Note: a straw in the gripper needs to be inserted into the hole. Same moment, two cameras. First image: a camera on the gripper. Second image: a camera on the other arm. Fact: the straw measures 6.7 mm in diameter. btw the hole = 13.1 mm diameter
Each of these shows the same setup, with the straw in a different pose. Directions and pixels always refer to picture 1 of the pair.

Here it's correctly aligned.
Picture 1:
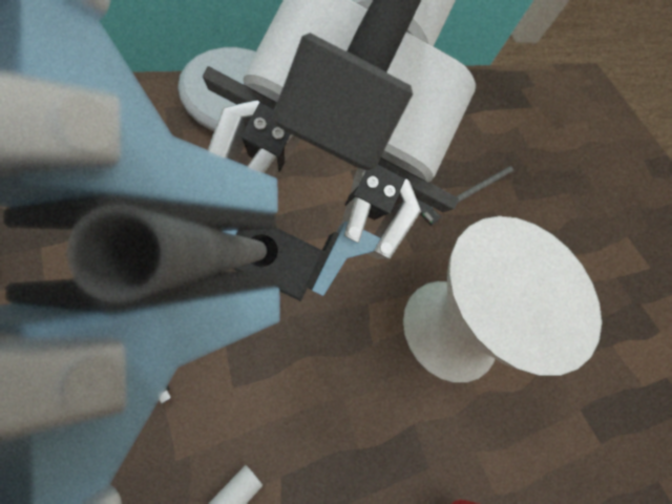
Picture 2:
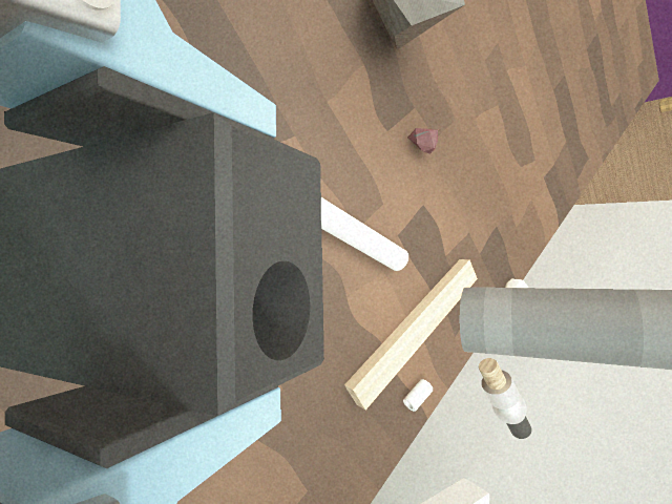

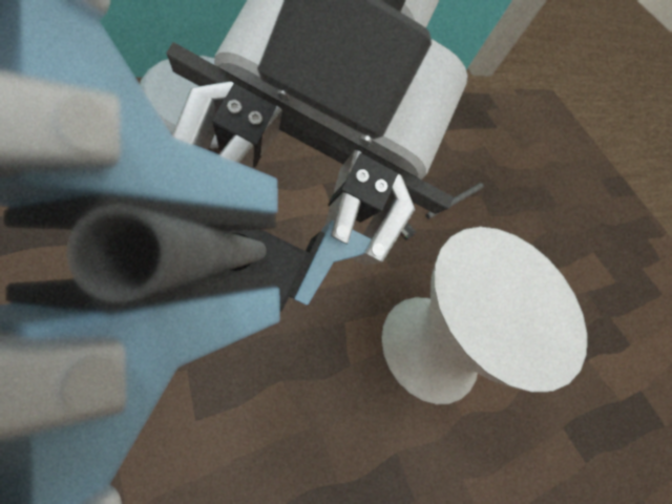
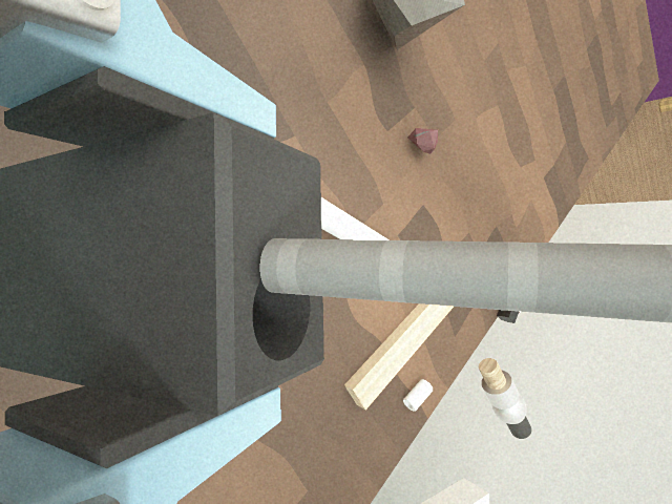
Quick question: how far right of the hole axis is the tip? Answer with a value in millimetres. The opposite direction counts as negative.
6.8
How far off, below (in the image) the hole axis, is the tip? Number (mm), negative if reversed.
-0.4
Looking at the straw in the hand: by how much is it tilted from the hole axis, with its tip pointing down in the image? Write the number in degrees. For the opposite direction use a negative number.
-3.7
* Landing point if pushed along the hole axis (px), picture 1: (256, 250)

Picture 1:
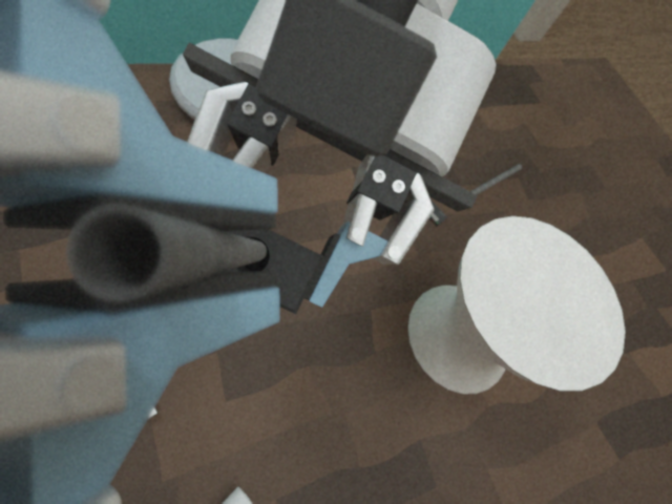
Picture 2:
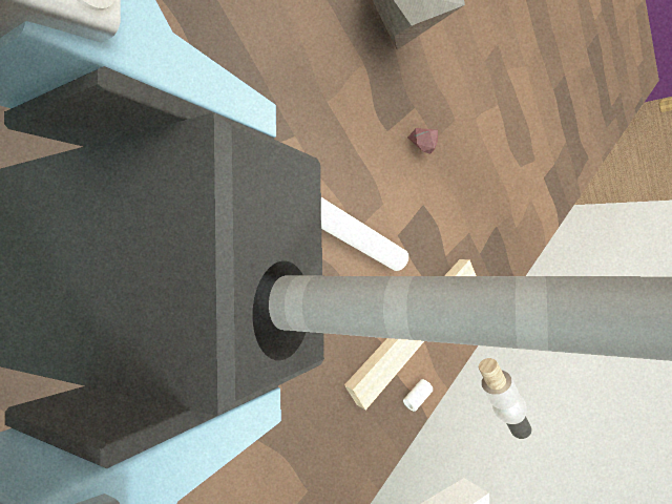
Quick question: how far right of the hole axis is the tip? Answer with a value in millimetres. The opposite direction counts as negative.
2.2
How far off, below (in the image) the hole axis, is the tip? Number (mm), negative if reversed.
-1.5
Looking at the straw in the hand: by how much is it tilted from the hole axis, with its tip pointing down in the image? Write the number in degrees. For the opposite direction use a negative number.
0.1
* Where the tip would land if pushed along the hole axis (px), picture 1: (256, 251)

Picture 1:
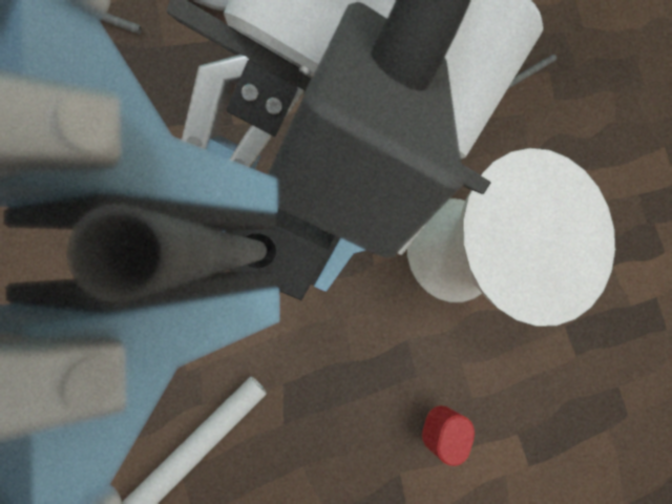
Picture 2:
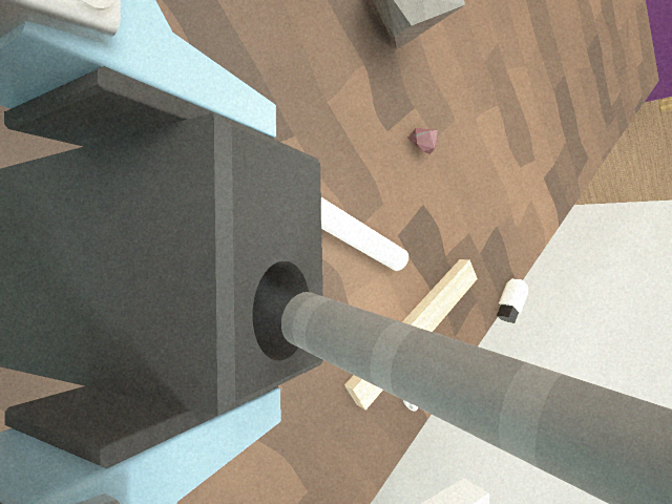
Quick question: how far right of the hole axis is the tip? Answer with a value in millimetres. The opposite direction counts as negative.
-0.4
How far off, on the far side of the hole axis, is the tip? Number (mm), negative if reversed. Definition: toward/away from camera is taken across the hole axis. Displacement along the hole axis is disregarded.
-1.6
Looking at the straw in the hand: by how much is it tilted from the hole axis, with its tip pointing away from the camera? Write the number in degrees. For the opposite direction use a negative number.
20.8
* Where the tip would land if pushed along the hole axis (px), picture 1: (257, 246)
